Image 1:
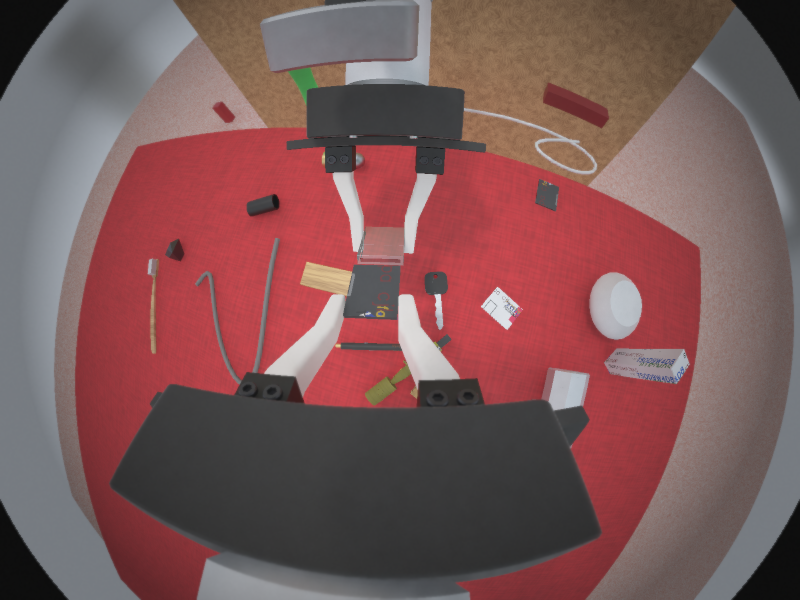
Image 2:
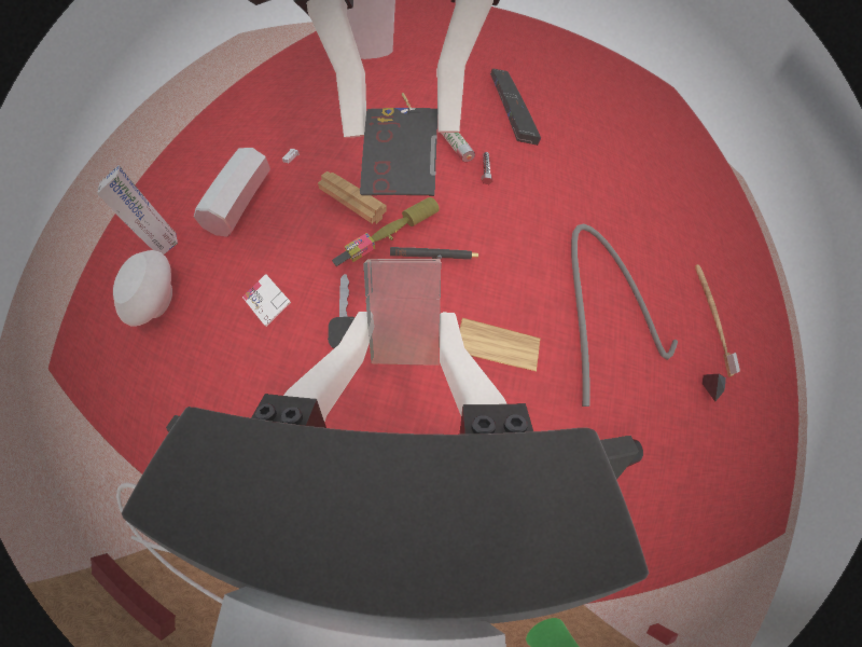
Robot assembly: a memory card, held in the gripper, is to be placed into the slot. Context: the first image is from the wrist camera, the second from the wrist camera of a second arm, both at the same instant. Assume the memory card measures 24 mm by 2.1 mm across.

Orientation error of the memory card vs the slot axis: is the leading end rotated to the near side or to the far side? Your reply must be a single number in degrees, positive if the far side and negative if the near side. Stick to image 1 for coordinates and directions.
-13

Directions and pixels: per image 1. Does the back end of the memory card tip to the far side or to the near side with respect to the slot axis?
far side

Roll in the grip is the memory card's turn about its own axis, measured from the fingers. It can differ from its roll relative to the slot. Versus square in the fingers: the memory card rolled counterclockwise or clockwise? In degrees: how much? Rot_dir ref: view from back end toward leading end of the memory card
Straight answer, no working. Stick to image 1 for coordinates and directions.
counterclockwise, 1°

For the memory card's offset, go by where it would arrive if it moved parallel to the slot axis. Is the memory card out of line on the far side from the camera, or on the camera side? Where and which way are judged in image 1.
On the camera side, 11 mm.

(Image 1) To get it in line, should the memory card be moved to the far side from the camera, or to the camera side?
To the far side from the camera, 11 mm.

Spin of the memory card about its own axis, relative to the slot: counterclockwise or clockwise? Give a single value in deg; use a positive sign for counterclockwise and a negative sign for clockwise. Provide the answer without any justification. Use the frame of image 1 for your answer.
2
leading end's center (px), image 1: (377, 266)
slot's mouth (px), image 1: (380, 260)
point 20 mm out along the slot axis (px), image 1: (377, 279)
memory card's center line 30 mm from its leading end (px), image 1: (370, 314)
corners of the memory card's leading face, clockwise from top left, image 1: (353, 264), (400, 265), (400, 268), (354, 267)
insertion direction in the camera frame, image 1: [0.02, -0.63, 0.78]
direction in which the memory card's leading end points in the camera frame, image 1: [0.05, -0.78, 0.62]
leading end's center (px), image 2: (397, 194)
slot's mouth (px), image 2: (402, 260)
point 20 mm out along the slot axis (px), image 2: (401, 206)
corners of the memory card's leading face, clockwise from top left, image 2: (359, 194), (434, 194), (434, 196), (361, 195)
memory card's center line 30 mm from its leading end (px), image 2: (401, 113)
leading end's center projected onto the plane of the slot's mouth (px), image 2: (398, 267)
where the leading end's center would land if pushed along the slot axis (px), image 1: (380, 244)

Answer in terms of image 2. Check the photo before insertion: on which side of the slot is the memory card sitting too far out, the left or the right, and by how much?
The left, 2 mm

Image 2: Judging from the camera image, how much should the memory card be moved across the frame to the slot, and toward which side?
2 mm toward the right

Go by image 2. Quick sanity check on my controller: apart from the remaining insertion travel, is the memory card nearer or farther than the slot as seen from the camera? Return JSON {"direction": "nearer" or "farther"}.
{"direction": "nearer"}

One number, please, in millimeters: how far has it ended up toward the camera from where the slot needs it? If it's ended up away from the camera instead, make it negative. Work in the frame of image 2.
+11 mm
